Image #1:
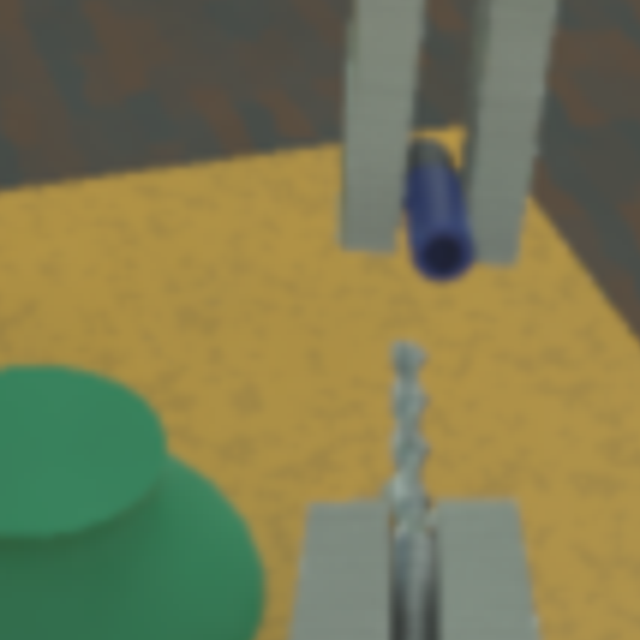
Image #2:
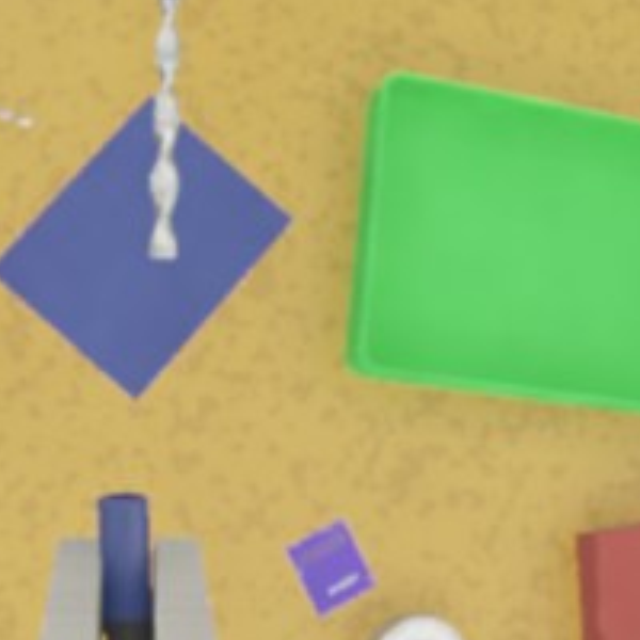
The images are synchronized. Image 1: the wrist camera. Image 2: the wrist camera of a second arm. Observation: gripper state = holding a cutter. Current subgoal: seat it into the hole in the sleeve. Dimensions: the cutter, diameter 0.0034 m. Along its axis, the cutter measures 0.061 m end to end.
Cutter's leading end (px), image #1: (410, 350)
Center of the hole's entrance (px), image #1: (443, 255)
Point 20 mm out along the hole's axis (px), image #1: (462, 345)
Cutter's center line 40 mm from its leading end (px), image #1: (413, 593)
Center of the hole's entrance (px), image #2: (122, 496)
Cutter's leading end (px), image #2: (162, 257)
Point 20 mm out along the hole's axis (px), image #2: (115, 345)
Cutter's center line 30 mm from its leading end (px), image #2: (168, 24)
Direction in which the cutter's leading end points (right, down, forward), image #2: [-0.03, 1.00, 0.04]
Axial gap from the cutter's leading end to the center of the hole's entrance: 31 mm
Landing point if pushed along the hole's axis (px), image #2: (173, 500)
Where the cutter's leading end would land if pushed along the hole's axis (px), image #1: (387, 207)

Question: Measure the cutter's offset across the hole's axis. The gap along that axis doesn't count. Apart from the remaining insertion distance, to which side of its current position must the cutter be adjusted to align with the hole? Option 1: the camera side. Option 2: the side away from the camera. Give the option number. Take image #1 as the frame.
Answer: 2

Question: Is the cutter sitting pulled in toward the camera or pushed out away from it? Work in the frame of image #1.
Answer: Pulled in toward the camera, 7 mm.

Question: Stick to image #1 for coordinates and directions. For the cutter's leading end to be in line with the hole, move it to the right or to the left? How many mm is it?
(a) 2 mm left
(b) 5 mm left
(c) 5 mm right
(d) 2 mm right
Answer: c

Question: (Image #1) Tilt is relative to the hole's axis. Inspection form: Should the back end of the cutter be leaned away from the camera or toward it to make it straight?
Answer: The back end should be leaned 2° away from the camera.

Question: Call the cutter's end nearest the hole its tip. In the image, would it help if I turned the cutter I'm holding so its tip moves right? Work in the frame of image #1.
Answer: No

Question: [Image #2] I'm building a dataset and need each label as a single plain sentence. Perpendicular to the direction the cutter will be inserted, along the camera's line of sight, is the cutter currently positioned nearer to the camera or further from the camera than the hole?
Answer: It is positioned nearer to the camera.

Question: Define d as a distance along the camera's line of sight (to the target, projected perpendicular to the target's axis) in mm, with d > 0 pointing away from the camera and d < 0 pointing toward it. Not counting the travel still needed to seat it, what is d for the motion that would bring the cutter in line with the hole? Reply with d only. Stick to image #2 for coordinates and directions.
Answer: 5

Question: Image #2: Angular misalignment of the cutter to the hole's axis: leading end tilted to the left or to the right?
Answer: Left

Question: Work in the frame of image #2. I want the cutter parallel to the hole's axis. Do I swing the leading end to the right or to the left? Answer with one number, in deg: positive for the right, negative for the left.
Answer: 4
